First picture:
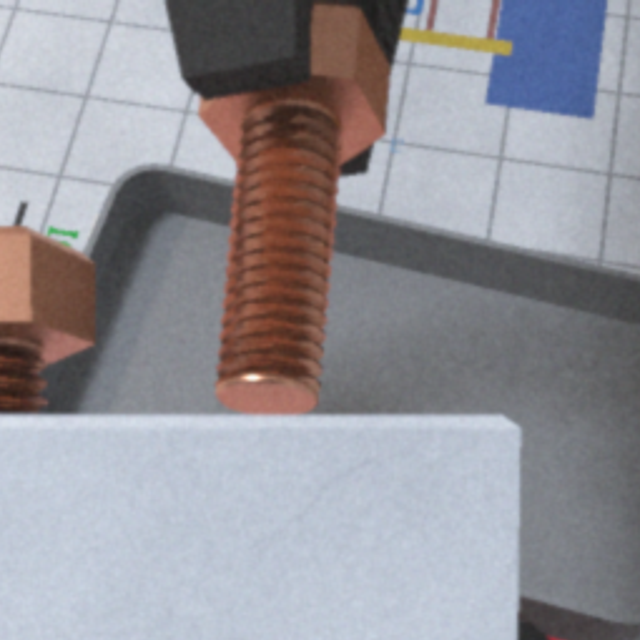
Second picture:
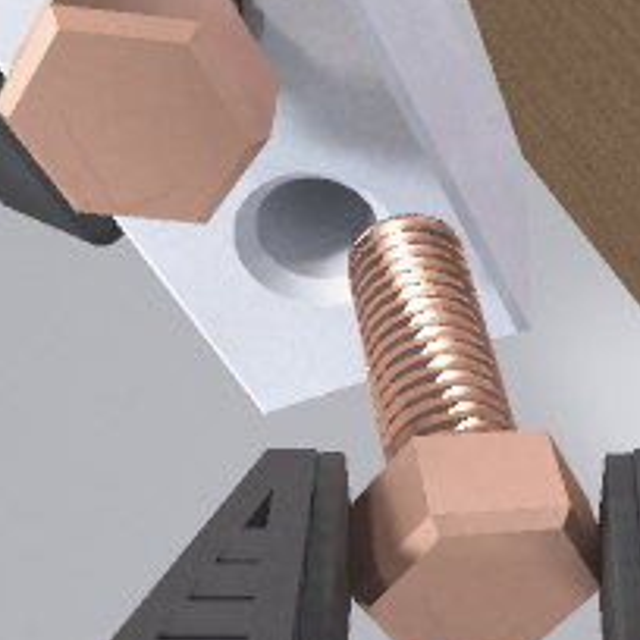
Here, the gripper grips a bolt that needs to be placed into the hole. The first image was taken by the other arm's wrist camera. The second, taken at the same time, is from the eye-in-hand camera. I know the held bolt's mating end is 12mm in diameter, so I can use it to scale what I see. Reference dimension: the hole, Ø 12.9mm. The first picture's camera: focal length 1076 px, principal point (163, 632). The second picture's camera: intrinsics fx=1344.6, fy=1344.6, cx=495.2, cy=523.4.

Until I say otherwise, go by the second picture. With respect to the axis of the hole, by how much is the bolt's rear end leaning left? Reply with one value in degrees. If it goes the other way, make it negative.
-11

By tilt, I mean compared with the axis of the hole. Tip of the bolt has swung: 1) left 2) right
1

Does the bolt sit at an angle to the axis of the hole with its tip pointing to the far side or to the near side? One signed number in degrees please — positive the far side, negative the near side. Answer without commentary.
0

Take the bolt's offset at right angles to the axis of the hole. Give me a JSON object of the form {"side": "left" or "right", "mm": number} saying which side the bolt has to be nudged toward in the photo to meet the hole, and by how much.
{"side": "left", "mm": 9.0}

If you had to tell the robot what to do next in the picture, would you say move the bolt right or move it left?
I'd say move it left.

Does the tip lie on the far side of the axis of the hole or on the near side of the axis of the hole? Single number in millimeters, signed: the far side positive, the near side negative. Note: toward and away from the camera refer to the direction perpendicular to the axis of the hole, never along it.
-3.6

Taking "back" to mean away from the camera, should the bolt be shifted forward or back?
back

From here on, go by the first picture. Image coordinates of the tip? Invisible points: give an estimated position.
(266, 400)

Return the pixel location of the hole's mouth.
(260, 441)

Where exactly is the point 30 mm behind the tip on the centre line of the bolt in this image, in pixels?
(289, 147)

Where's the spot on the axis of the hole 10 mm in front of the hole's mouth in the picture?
(260, 342)

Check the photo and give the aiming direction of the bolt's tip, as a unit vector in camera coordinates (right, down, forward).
[-0.10, 0.99, -0.12]

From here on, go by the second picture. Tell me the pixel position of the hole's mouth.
(316, 241)

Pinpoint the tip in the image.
(405, 259)

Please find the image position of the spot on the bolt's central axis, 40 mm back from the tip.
(483, 578)

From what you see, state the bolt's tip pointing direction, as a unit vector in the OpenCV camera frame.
[-0.20, -0.76, 0.62]

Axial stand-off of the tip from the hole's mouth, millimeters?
5.8 mm

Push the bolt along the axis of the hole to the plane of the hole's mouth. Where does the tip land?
(407, 223)

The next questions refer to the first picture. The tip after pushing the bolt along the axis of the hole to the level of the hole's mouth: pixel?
(266, 452)

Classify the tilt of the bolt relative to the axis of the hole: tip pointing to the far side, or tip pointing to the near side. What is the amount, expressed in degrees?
Near side, 10°

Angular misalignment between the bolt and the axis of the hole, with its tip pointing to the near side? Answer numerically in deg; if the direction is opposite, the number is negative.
10
